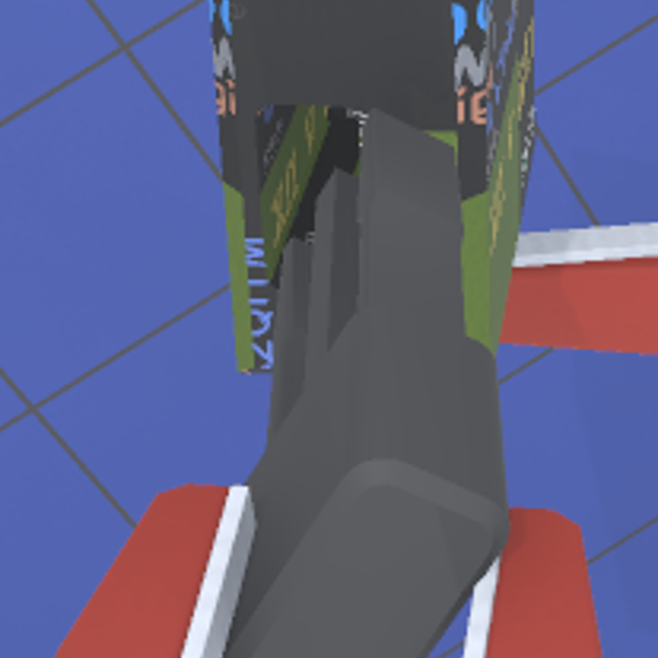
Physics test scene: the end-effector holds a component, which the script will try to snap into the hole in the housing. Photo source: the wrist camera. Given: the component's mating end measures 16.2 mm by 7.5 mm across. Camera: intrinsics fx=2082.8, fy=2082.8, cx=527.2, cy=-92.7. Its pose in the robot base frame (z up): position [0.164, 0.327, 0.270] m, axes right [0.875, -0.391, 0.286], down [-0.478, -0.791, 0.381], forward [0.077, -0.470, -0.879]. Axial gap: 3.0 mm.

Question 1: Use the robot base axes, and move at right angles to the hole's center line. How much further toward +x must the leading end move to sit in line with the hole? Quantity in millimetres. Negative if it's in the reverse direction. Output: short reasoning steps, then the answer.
Move to the right ≈ -4.2 mm, along [0.68, -0.64, 0.36]
Move away from the viewer ≈ 3.6 mm, along [-0.66, -0.75, -0.10]
x: -4.2 × 0.68 + 3.6 × -0.66 = -5.2 mm
=> -5.2
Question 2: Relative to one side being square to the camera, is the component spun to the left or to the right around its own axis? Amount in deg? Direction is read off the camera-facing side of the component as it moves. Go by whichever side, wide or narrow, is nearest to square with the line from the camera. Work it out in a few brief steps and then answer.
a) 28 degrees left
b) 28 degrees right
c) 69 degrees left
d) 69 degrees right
Across its leading end, its midline runs from (326, 180) to (410, 219)
Square to the camera, that would run from (320, 199) to (416, 200)
So it's rolled about 28° to the right
=> b
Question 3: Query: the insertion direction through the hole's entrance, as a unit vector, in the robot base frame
[0.33, -0.17, -0.93]
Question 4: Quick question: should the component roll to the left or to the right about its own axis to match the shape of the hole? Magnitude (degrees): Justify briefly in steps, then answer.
Across its leading end, its midline runs from (326, 180) to (410, 219)
Matched to the hole, that would run from (320, 202) to (416, 198)
So it's rolled about 31° to the right
=> 31 degrees left
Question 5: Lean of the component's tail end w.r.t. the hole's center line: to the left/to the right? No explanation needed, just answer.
right
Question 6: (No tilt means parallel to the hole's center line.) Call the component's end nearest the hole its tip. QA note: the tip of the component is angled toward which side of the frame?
Left
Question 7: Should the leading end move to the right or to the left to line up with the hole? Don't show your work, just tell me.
left
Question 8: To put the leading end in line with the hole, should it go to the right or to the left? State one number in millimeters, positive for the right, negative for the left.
-4.2
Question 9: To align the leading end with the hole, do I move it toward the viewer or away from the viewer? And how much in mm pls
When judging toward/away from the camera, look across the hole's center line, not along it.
3.6 mm away
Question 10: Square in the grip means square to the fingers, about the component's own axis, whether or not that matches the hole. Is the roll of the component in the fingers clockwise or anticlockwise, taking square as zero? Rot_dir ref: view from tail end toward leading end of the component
clockwise
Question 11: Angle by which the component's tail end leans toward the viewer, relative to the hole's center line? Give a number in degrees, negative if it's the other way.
3
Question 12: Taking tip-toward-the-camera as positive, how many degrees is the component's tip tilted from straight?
-3 degrees
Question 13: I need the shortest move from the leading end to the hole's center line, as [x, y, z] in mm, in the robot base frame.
[-5.2, 0.0, -1.9]
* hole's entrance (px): (312, 200)
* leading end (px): (368, 200)
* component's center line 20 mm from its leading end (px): (365, 348)
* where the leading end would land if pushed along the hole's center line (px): (375, 180)
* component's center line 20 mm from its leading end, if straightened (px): (321, 348)
